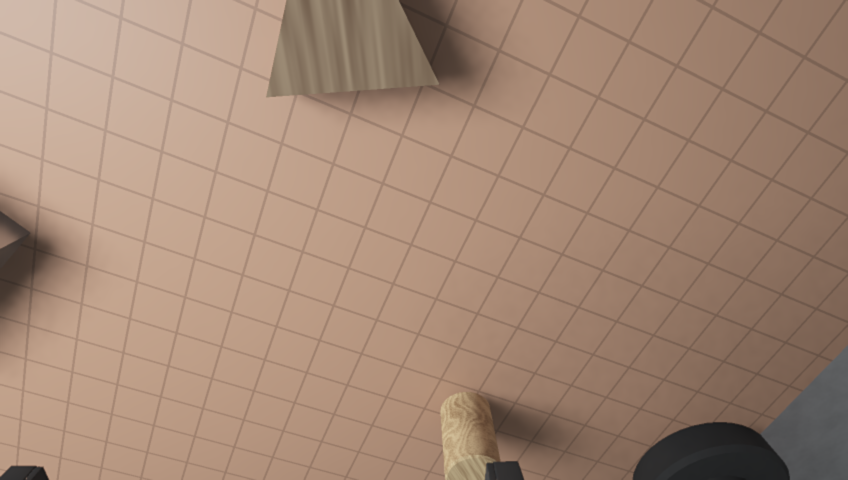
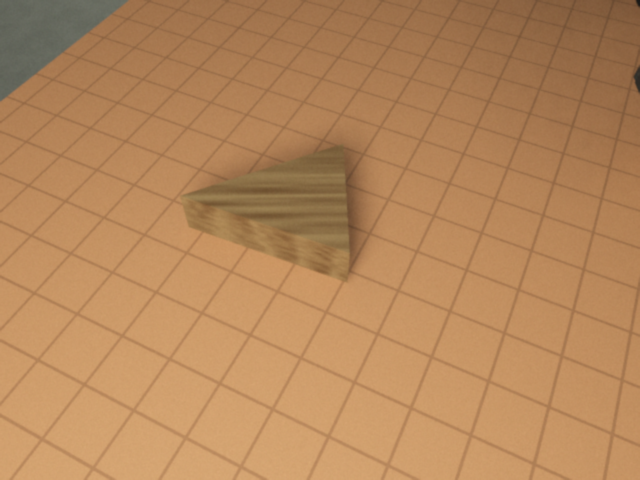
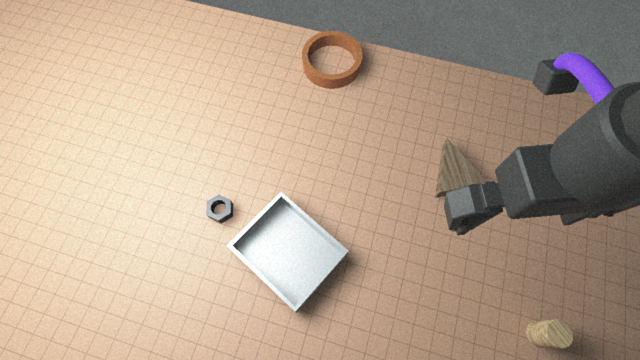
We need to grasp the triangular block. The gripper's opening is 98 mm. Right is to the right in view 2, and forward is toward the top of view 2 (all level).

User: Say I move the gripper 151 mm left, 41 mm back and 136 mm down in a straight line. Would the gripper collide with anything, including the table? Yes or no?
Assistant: Yes
